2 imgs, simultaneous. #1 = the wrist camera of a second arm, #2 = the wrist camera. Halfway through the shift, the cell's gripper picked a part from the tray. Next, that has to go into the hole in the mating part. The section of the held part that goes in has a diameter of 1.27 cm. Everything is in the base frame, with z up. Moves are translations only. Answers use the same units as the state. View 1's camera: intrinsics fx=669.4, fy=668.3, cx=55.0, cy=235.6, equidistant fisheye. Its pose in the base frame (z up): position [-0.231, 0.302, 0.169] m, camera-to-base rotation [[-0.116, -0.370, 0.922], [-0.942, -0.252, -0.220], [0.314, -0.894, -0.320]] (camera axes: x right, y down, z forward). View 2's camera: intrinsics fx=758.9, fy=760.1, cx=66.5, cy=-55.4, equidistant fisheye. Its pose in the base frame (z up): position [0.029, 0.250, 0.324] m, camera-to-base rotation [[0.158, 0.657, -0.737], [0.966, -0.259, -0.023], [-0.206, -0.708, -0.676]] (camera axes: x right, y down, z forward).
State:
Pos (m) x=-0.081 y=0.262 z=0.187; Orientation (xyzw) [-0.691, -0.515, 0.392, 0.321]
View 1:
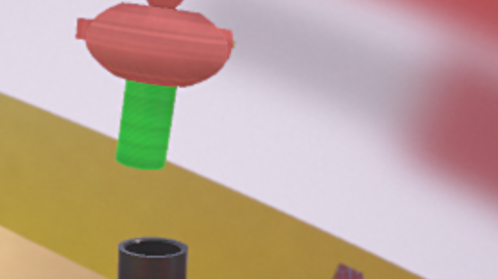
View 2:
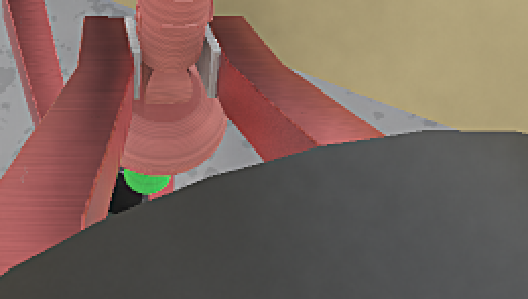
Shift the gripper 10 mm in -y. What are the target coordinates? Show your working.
Now at x=-0.081 y=0.262 z=0.187
Move by x=0.000 y=-0.010 z=0.000
x: -0.081 + 0.000 = -0.081
y: 0.262 - 0.010 = 0.252
z: 0.187 + 0.000 = 0.187
So: x=-0.081 y=0.252 z=0.187
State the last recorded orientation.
[-0.691, -0.515, 0.392, 0.321]
